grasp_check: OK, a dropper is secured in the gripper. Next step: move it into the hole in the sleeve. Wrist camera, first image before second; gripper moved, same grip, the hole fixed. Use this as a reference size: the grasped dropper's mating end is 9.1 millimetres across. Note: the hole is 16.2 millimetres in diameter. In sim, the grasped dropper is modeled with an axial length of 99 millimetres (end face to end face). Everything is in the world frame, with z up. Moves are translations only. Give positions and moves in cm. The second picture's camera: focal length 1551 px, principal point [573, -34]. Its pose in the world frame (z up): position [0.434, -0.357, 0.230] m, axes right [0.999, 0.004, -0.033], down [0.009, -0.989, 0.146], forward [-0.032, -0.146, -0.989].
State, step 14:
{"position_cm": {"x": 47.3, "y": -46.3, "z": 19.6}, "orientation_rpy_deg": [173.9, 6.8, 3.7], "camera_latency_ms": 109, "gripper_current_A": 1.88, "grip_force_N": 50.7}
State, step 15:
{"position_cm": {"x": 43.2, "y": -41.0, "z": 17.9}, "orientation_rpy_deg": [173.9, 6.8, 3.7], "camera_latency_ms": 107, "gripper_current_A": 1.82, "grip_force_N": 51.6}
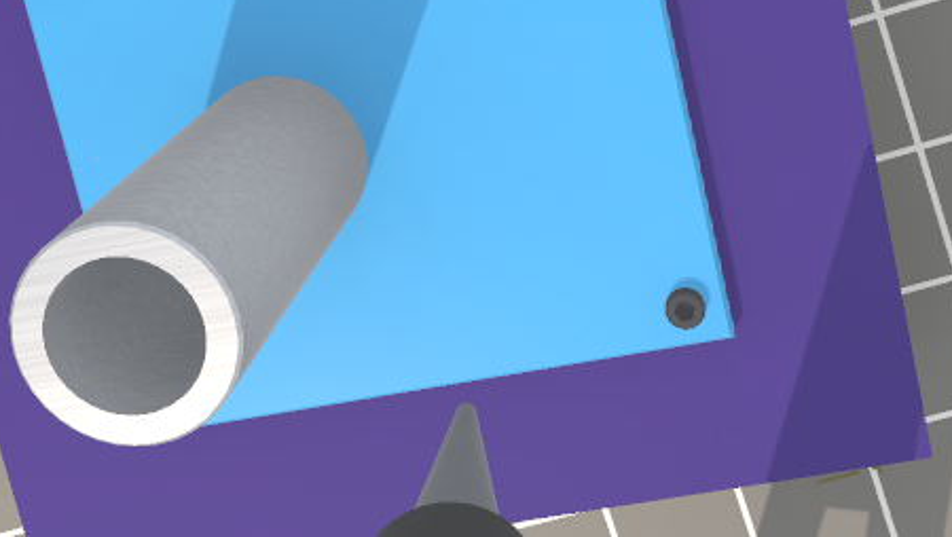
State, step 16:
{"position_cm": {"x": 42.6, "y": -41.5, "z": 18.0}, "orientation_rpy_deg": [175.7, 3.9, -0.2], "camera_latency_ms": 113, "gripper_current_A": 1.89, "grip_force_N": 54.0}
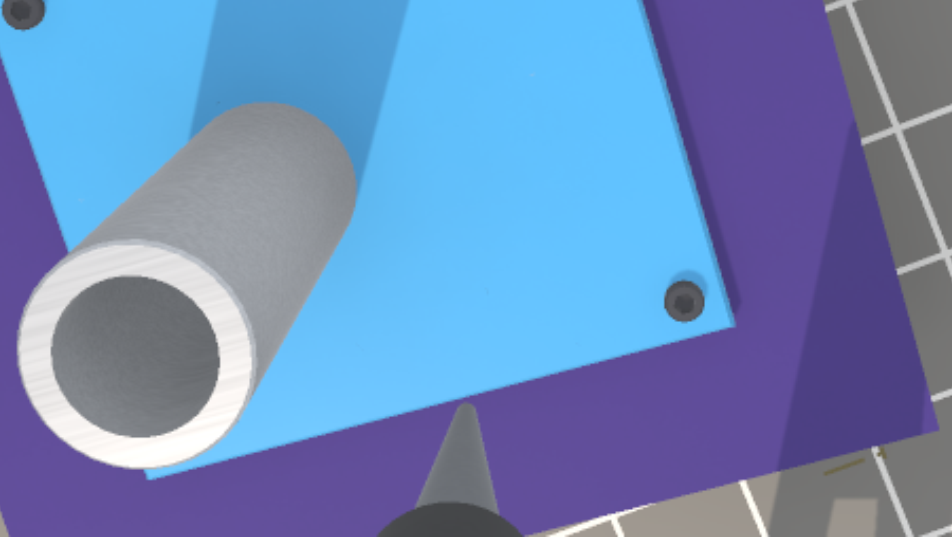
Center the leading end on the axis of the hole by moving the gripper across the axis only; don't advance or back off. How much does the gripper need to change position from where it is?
{"x": -3.2, "y": 0.4, "z": 0.0}

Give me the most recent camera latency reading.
113 ms

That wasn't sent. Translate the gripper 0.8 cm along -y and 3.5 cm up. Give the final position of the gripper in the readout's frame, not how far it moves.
{"x": 42.6, "y": -42.3, "z": 21.5}
